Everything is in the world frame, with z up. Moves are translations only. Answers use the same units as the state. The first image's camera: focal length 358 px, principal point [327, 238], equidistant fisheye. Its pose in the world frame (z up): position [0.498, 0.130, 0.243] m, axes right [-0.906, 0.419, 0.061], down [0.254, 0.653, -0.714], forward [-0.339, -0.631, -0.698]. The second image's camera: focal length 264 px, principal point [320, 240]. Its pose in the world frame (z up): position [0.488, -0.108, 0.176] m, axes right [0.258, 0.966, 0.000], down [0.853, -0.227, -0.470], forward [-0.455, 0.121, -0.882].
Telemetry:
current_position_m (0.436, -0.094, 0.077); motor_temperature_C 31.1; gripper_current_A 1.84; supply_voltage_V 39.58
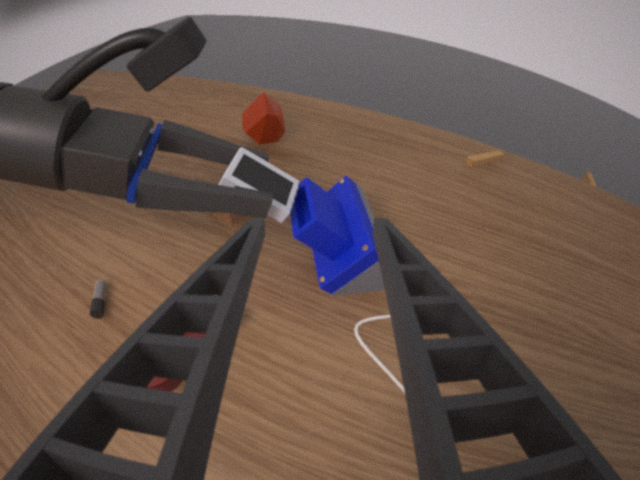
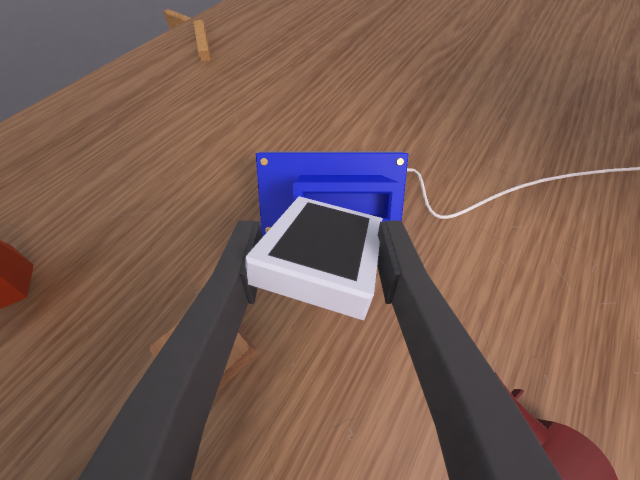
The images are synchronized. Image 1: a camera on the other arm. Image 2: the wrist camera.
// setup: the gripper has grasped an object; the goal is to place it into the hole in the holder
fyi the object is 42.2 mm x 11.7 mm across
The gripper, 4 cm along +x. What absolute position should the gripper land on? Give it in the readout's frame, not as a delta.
(0.476, -0.094, 0.077)
